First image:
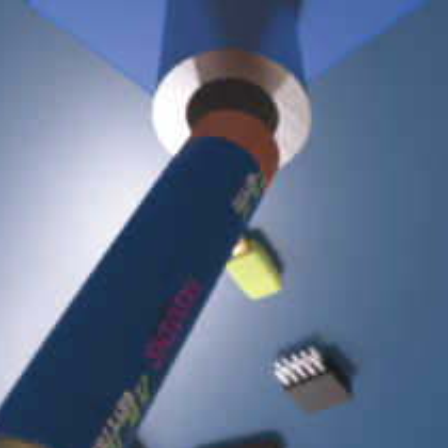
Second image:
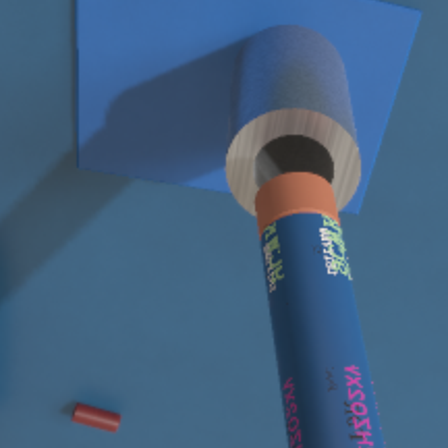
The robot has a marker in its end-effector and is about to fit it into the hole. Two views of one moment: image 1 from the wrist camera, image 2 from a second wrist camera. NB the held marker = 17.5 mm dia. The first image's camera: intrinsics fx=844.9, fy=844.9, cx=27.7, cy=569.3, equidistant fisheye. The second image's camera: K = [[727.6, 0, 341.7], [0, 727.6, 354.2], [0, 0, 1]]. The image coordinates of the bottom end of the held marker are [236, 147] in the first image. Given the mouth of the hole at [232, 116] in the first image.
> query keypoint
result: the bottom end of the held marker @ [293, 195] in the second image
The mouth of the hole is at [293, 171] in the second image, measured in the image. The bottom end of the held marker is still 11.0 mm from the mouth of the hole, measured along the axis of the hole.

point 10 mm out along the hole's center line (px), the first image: [232, 144]
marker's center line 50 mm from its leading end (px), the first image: [139, 304]
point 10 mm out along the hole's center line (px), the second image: [295, 196]
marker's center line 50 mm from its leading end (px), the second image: [328, 402]
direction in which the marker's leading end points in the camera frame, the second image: [-0.16, -0.88, 0.45]
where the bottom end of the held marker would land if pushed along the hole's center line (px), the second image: [292, 168]
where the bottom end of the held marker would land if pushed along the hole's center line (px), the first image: [236, 117]

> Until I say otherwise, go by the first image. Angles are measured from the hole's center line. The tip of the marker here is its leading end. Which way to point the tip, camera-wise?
Toward the camera.

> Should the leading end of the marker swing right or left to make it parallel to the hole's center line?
left

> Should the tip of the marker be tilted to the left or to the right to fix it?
The tip should be tilted to the left.

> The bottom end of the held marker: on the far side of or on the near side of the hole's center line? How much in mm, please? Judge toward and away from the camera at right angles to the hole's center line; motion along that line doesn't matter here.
far side, 0.2 mm

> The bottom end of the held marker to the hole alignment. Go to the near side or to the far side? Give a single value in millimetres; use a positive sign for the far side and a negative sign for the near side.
-0.2

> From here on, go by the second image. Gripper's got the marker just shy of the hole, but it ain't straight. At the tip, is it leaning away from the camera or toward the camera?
Toward

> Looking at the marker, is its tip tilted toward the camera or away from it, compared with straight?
toward
